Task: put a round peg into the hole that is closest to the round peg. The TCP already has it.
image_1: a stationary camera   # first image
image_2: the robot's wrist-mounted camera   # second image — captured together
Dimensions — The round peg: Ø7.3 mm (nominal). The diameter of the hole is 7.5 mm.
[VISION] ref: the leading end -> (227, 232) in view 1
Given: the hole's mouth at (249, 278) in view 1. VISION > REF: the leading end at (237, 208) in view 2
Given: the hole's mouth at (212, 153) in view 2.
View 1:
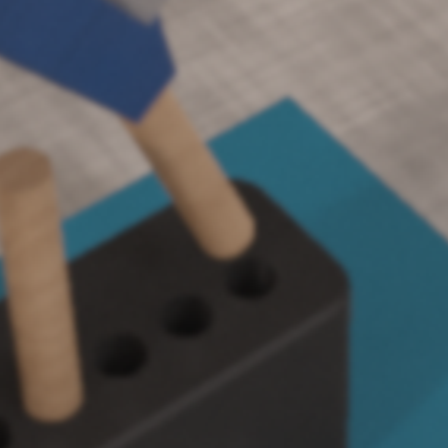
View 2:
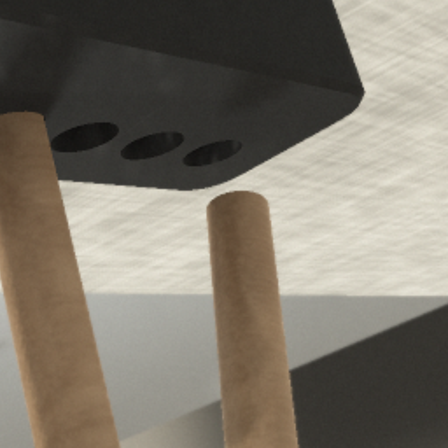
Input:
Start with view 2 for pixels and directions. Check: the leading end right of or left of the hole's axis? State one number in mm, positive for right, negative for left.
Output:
1

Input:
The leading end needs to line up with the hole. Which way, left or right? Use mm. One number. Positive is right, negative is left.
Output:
-1

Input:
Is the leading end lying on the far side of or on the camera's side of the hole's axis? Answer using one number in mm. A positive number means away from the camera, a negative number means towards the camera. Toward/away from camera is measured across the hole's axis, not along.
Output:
-3

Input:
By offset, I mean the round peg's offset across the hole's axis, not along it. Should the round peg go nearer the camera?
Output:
No
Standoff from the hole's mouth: 8 mm
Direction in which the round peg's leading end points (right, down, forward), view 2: [-0.10, -0.75, 0.66]

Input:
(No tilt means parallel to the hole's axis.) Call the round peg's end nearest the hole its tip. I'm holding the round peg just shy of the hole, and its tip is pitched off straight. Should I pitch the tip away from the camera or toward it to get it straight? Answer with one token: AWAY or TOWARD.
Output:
TOWARD

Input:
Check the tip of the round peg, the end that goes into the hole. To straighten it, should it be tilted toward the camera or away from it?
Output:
Toward the camera
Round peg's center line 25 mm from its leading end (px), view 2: (258, 416)

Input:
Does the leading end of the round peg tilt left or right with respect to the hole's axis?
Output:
Right
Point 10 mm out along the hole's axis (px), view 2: (235, 231)
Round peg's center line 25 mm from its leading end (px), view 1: (162, 131)
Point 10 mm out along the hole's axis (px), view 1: (248, 229)
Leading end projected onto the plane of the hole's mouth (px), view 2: (218, 143)
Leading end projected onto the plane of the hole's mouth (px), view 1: (229, 273)

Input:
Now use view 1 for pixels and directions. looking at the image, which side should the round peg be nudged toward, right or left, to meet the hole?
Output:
right
